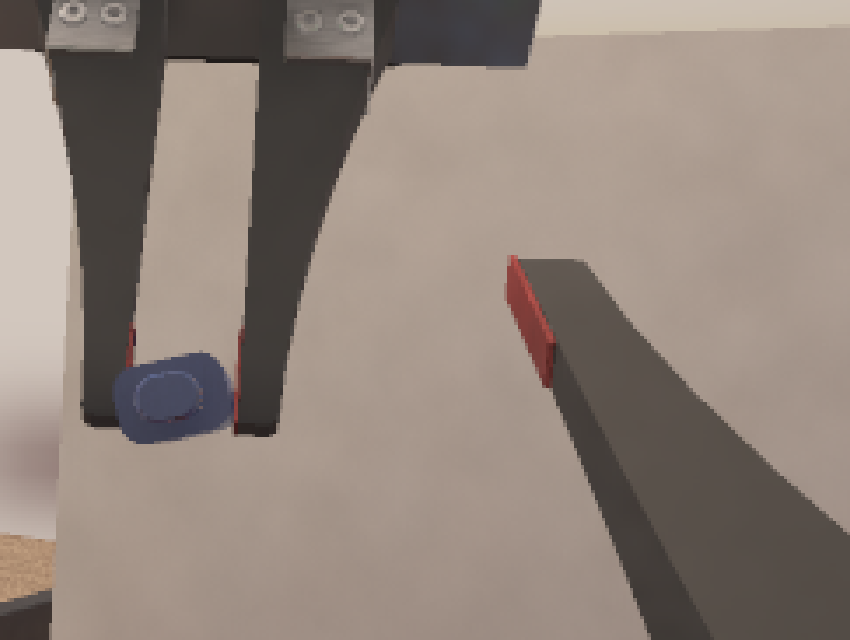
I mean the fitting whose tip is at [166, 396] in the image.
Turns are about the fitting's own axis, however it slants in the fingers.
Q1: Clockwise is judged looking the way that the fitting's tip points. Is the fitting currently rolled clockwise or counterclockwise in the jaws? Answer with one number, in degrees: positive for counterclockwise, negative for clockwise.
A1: -15.5
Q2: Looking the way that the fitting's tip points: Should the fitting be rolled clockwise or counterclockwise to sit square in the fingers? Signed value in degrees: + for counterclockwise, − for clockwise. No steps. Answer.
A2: 15.5
